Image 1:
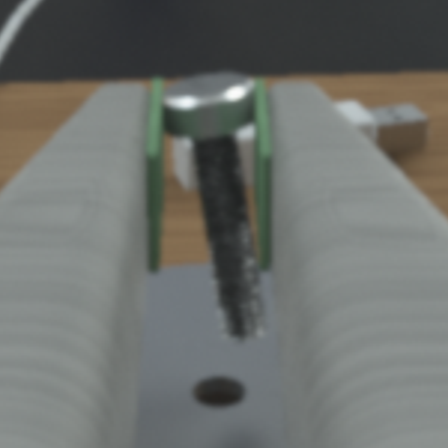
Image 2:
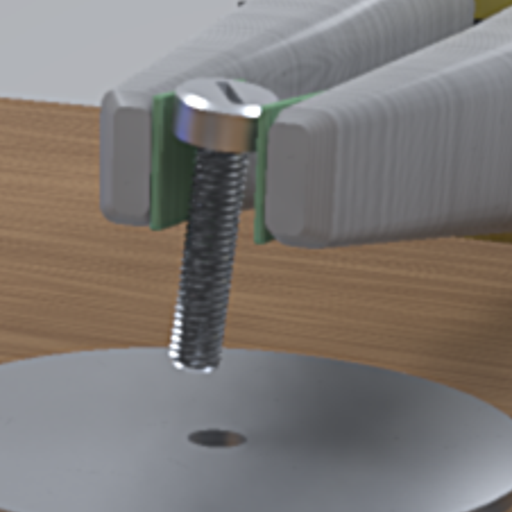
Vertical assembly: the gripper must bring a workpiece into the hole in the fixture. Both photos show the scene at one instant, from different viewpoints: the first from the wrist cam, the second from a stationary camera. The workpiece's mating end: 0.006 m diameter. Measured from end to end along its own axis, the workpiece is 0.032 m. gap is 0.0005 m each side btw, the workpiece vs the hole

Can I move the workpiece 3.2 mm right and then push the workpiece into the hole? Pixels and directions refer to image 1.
Not yet. That move goes the wrong way. Swing the workpiece's top 9 degrees right and 6 degrees to the near side, pivoting on its lower end. Move the workpiece 3.2 mm left. Then slide it straight in.
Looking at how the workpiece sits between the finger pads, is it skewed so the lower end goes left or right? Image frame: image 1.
right
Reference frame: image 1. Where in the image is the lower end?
(244,331)
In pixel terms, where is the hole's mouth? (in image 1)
(219,391)
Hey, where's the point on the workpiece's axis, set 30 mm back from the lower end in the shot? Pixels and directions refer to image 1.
(207,98)
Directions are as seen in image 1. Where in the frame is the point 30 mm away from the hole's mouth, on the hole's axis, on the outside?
(218,172)
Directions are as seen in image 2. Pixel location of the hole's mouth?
(217,438)
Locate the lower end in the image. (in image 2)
(194,362)
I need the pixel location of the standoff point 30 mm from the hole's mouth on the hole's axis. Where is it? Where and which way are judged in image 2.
(226,177)
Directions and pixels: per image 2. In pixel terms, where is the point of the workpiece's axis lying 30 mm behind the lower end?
(227,107)
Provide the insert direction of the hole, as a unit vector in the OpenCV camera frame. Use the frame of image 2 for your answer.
[-0.05, 0.94, 0.34]
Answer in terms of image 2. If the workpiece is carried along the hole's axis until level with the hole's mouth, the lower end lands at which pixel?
(192,434)
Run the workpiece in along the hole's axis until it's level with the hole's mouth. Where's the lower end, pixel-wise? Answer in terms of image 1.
(244,391)
